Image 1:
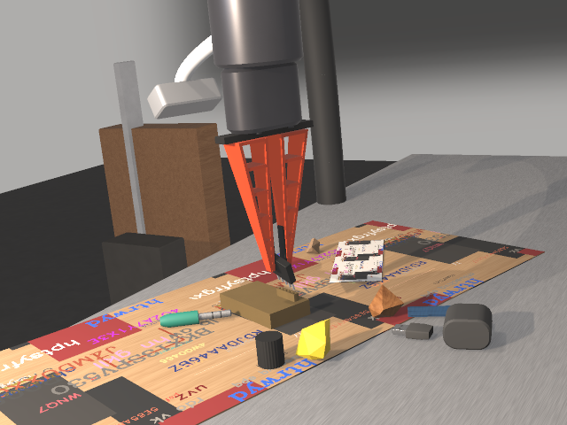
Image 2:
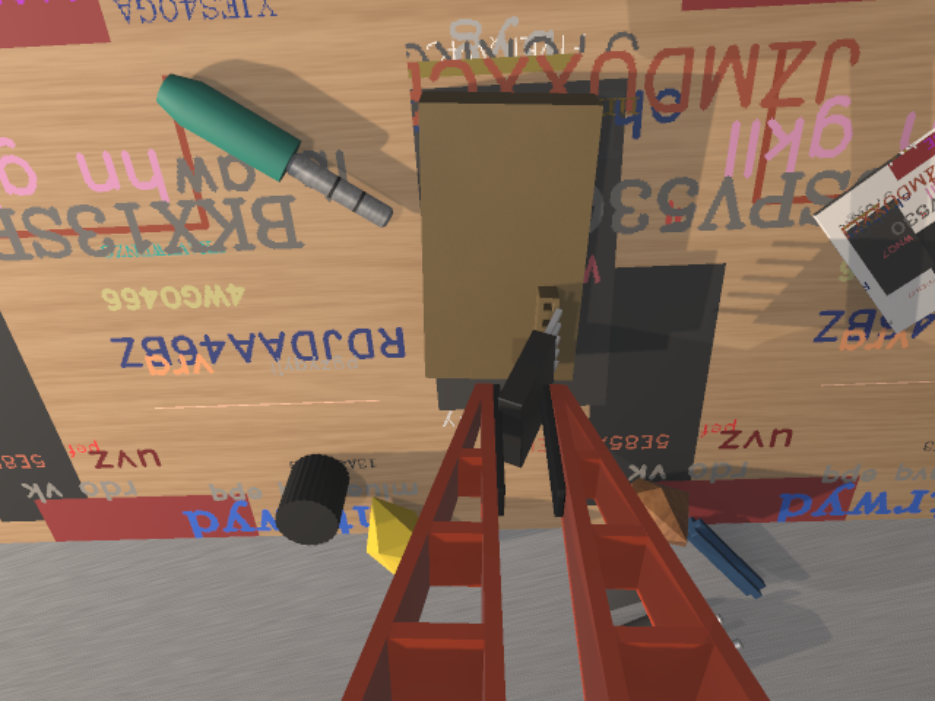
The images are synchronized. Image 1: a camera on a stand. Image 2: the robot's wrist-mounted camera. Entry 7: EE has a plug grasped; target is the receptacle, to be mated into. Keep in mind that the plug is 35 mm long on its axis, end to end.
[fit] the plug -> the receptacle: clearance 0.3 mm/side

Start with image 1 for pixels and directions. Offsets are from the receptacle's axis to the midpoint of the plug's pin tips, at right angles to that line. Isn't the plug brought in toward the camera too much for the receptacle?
No
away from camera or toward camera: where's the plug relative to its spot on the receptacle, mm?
away from camera, 4.2 mm
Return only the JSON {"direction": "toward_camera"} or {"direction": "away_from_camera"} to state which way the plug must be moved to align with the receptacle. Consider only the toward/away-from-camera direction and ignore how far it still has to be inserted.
{"direction": "toward_camera"}
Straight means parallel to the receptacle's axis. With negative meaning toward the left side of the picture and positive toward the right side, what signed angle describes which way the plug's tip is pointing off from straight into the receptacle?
+9°
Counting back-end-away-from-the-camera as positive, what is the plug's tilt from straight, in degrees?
-28 degrees
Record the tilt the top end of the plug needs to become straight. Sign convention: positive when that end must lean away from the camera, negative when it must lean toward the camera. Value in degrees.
28°
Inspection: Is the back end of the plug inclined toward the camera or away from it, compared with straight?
The back end is inclined 28° toward the camera.
